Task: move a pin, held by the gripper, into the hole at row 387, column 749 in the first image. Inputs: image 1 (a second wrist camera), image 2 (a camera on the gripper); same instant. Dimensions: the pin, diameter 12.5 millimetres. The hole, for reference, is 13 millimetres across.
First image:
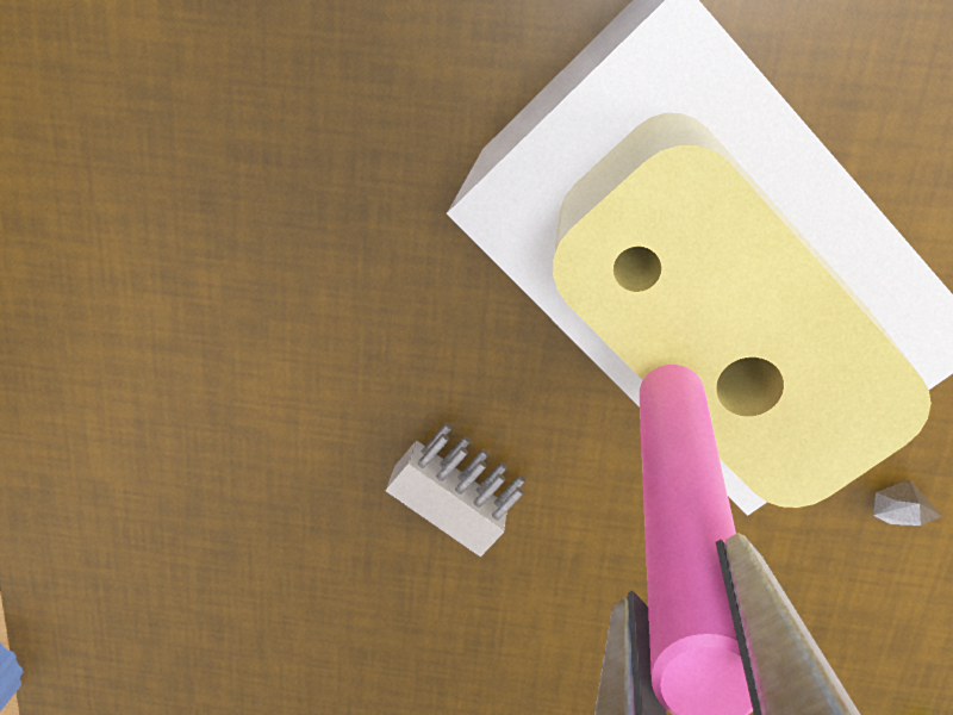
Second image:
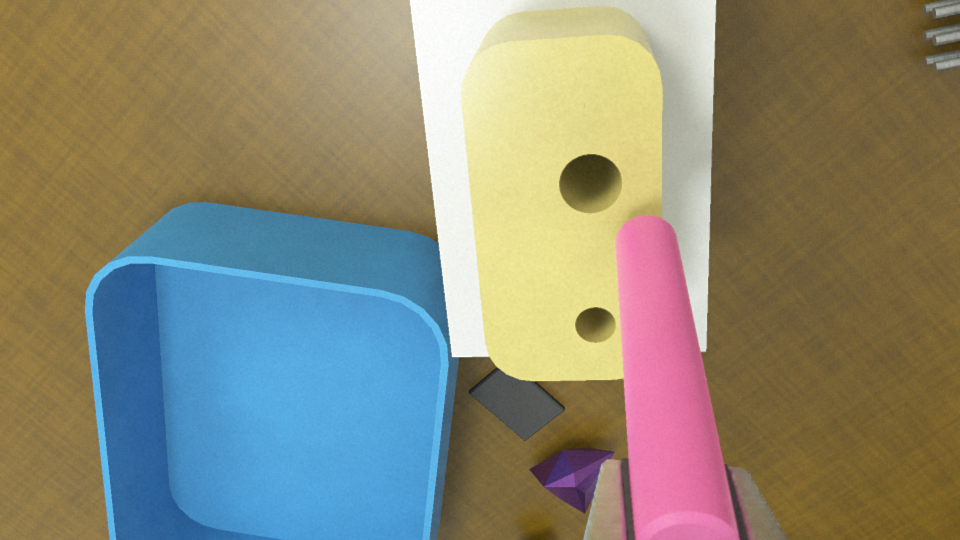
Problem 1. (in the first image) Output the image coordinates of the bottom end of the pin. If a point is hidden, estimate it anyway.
(671, 392)
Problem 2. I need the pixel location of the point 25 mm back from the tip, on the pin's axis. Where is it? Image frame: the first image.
(678, 449)
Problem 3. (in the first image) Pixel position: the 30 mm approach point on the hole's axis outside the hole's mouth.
(777, 463)
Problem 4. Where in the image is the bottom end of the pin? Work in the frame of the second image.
(645, 241)
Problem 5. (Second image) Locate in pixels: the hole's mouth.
(590, 184)
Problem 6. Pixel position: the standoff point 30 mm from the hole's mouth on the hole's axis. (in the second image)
(592, 241)
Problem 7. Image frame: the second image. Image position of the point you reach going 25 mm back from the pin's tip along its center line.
(654, 302)
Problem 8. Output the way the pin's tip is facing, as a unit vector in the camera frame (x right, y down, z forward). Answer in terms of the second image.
[0.11, -0.48, 0.87]
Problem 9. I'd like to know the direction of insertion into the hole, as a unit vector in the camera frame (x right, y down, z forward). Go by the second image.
[0.10, -0.43, 0.90]
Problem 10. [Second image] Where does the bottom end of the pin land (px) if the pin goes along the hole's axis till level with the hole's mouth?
(644, 232)
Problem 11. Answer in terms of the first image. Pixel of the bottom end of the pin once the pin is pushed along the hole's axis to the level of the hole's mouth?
(669, 382)
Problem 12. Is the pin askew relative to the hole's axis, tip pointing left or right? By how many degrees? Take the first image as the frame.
1° right
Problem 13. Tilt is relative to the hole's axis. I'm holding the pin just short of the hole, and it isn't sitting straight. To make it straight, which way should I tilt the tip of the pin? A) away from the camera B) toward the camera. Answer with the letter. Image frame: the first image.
B
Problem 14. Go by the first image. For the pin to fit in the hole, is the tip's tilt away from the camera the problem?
Yes
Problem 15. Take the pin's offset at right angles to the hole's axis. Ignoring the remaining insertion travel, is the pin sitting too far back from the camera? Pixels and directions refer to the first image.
No.
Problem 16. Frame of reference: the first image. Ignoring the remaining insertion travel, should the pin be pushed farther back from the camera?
Yes.
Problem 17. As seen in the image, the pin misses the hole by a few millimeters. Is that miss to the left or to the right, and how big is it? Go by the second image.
To the right, 9.8 mm
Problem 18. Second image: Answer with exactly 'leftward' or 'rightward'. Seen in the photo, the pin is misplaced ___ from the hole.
rightward
